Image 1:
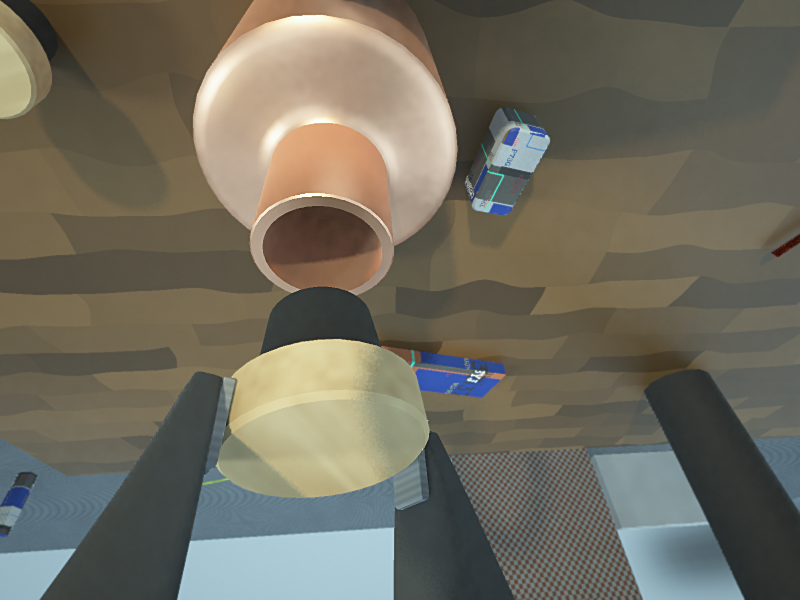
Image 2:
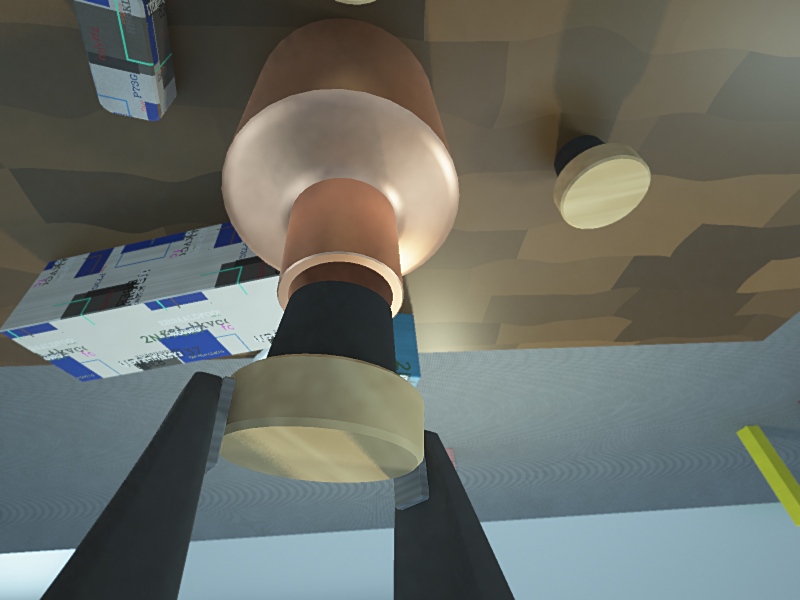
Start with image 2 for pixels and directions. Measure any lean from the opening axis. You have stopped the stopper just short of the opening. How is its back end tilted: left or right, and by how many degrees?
Left, 5°
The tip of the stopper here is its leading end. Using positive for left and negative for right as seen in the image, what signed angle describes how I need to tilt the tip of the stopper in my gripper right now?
5°
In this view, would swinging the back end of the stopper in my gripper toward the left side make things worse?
Yes
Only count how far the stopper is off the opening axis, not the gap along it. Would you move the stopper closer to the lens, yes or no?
No
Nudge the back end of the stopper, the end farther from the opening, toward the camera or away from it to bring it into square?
Toward the camera
